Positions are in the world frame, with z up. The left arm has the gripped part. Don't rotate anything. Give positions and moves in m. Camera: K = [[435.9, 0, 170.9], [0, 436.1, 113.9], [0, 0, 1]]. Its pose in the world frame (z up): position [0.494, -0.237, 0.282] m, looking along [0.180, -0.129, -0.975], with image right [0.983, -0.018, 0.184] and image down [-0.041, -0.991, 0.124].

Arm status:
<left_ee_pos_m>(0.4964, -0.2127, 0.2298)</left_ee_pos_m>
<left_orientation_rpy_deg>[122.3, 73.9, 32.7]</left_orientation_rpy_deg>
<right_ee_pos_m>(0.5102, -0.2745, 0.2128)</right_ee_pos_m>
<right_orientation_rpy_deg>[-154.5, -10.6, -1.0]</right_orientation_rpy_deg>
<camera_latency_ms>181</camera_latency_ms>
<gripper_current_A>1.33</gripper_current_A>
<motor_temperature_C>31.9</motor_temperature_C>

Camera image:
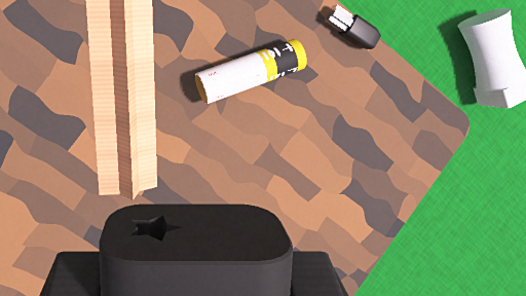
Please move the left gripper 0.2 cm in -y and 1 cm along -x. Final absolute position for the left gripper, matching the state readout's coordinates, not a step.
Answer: (0.4864, -0.2147, 0.2298)
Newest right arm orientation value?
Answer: [-154.5, -10.6, -1.0]
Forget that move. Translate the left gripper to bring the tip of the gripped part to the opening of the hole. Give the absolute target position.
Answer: (0.5006, -0.2207, 0.2249)
